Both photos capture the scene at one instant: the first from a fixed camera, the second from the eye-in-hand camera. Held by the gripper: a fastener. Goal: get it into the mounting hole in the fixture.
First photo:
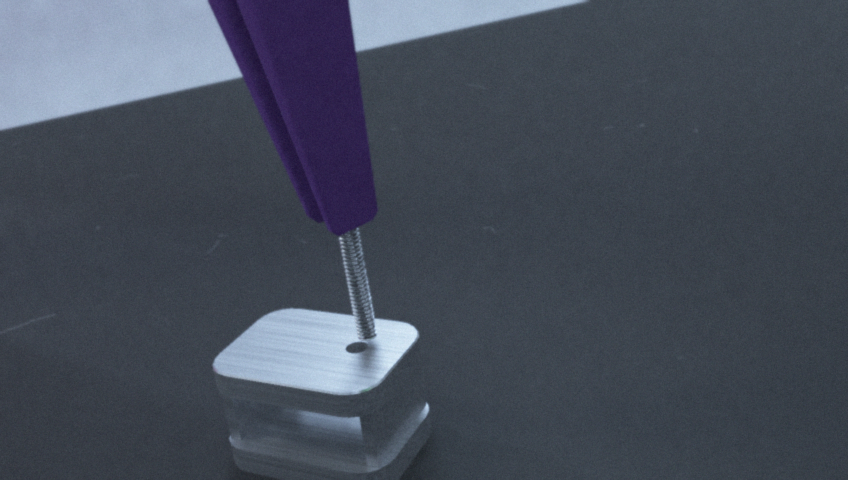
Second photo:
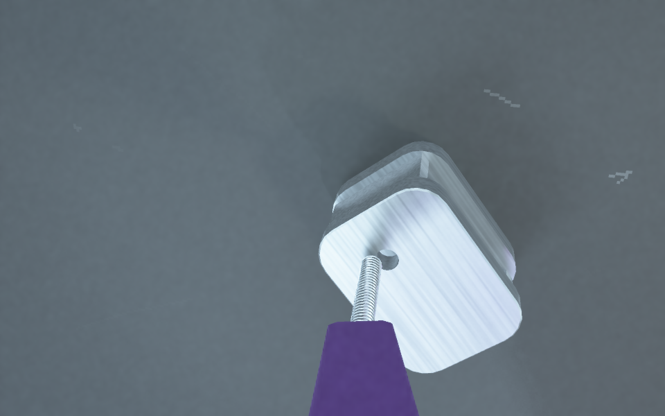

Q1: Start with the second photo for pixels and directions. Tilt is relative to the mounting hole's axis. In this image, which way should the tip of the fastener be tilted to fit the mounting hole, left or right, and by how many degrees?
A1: Right, 1.5 degrees
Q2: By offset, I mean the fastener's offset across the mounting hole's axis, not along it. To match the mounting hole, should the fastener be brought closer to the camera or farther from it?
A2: Closer
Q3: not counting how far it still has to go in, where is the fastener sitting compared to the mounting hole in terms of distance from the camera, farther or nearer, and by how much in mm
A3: farther, 0.9 mm
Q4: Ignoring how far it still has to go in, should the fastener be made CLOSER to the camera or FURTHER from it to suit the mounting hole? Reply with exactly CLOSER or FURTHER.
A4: CLOSER
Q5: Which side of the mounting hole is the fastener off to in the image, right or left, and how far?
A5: Left, 3.3 mm
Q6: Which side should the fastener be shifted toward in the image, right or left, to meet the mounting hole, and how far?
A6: Right, 3.3 mm
